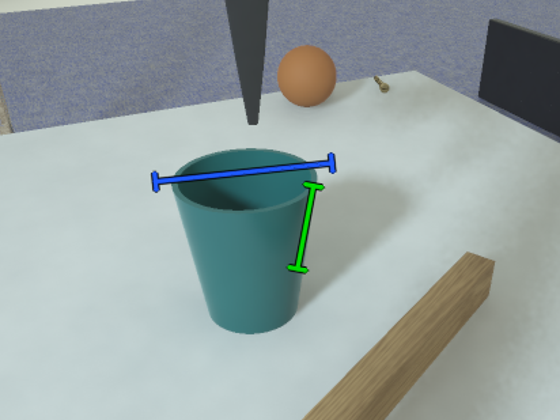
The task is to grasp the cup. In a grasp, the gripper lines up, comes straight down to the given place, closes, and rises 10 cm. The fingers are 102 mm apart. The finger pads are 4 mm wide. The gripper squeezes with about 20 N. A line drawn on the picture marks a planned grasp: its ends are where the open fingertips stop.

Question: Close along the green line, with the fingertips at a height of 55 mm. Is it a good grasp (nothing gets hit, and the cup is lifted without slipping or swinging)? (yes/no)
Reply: no
